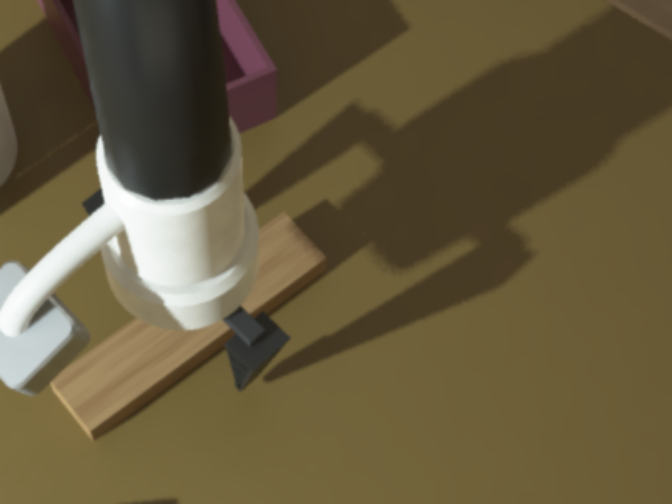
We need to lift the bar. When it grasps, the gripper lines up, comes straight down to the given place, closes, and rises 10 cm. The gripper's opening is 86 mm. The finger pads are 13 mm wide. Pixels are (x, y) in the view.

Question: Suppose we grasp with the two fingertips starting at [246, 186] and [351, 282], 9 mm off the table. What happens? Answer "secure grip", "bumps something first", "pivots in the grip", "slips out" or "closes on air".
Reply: secure grip
